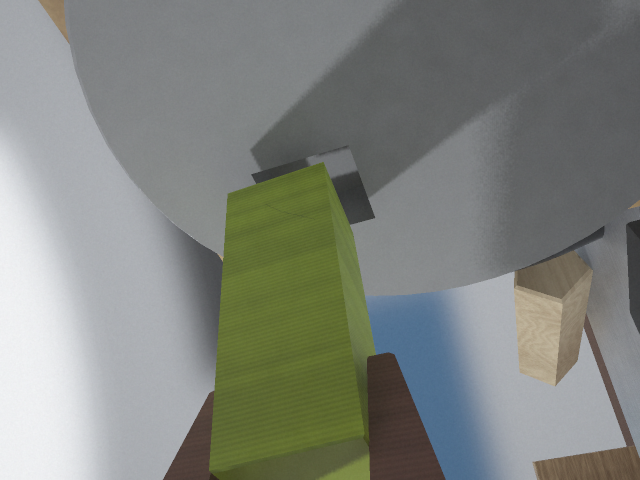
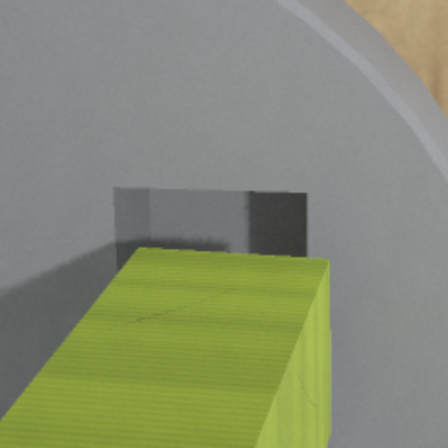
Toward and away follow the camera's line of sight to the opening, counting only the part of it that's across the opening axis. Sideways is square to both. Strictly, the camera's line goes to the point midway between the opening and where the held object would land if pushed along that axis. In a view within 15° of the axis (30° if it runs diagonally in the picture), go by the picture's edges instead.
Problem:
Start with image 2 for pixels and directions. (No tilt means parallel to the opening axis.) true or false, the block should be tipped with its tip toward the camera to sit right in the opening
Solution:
false
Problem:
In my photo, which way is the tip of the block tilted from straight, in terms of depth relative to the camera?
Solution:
Toward the camera
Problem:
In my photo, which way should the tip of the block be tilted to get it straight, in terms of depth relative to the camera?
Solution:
Away from the camera
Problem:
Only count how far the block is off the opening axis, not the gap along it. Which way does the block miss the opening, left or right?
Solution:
right
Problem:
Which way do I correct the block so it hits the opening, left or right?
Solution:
left
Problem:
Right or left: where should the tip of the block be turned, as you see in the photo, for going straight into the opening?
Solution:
left
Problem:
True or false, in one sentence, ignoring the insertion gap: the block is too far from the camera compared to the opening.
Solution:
True, it is too far from the camera.
